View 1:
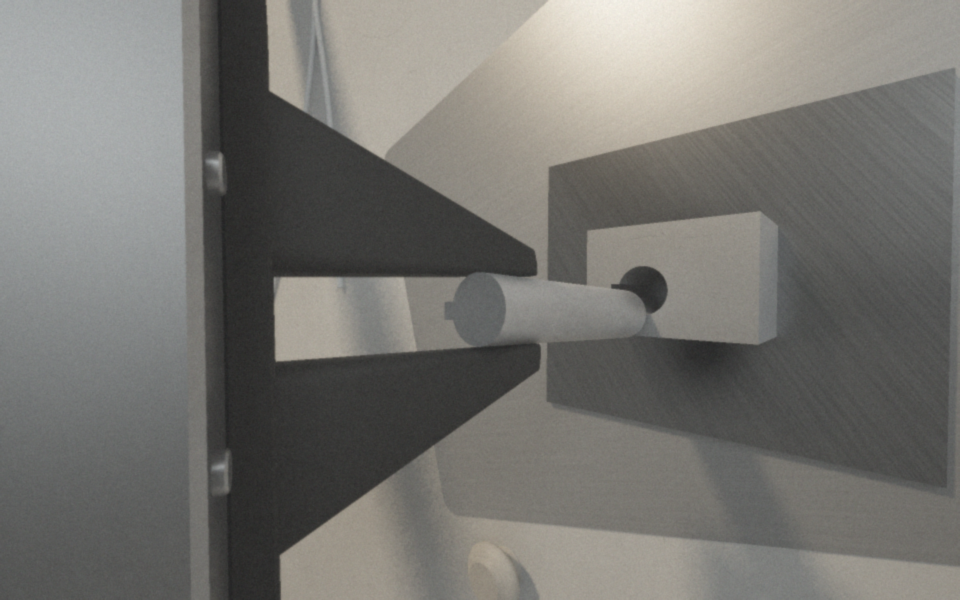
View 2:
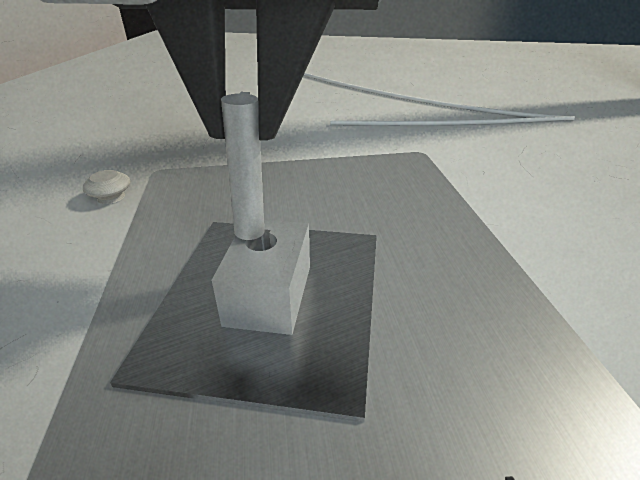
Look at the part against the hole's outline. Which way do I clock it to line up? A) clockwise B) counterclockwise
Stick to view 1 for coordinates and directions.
A

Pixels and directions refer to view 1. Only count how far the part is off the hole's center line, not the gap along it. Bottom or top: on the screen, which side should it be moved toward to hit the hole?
top

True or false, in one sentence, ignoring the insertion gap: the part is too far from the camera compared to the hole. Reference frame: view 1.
True, it is too far from the camera.

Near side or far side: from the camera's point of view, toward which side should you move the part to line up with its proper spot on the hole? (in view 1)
Near side

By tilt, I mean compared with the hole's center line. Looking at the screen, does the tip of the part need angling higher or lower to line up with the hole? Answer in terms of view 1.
Higher

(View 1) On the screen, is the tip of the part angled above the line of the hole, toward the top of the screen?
No
